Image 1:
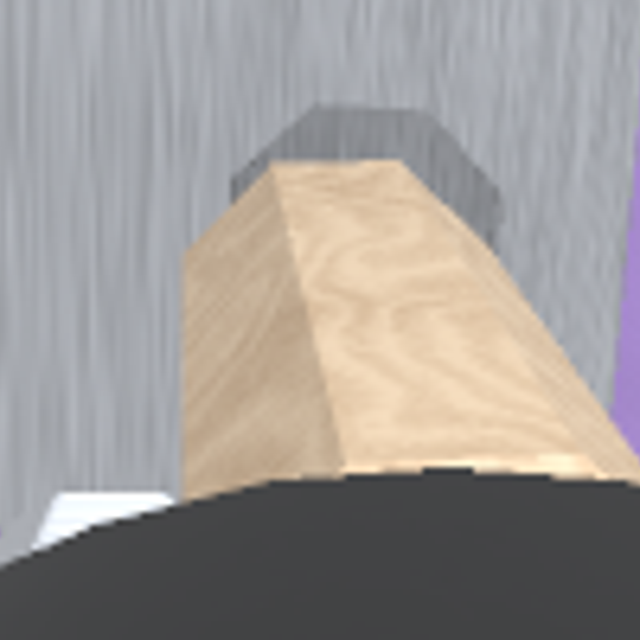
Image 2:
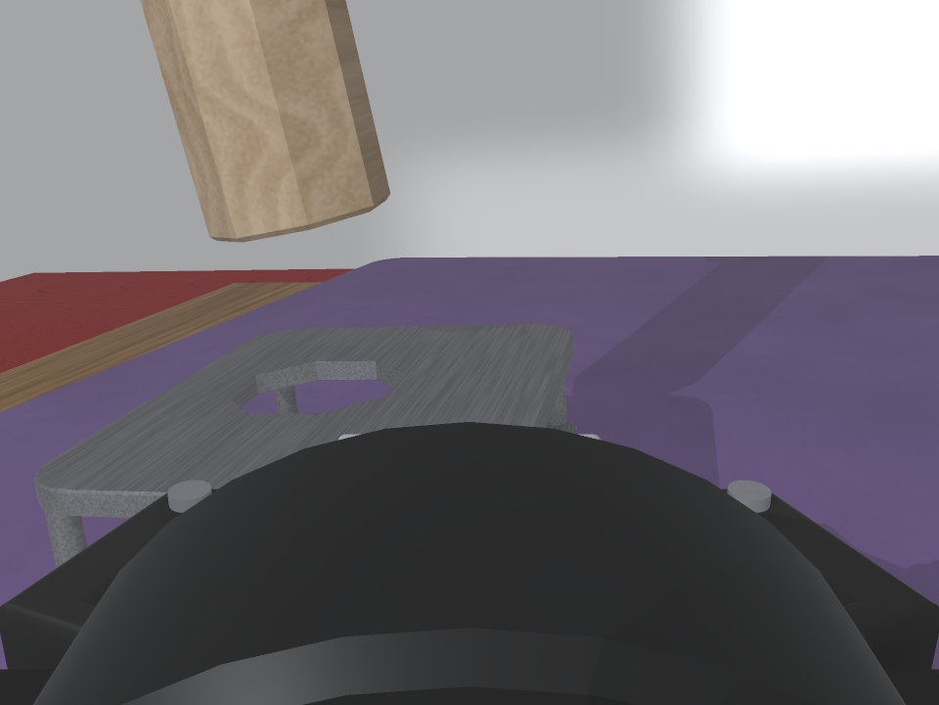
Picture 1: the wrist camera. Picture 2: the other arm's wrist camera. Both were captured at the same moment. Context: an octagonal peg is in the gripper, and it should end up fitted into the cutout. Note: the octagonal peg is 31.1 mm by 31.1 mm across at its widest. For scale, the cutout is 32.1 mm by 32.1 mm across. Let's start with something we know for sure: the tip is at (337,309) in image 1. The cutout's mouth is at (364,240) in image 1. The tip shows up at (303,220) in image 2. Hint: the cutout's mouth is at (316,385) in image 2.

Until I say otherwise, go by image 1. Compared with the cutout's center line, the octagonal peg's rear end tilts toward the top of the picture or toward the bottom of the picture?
up

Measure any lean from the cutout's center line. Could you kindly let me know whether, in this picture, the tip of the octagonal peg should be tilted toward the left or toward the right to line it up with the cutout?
The tip should be tilted toward the right.

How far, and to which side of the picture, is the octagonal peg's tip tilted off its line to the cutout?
7.2° to the left

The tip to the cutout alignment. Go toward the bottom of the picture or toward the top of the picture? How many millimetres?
1.0 mm down

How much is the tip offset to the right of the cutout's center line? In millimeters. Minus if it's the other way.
-1.6

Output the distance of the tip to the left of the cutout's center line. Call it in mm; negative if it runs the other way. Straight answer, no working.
1.6
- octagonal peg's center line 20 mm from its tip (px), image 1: (353,361)
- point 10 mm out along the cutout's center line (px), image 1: (361,262)
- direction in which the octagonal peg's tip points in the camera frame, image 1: [-0.13, -0.25, 0.96]
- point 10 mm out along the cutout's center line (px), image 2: (310,335)
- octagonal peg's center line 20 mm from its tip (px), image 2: (274,109)
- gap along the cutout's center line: 32.0 mm
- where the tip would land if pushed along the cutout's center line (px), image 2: (323,386)
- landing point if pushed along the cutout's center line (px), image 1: (350,232)
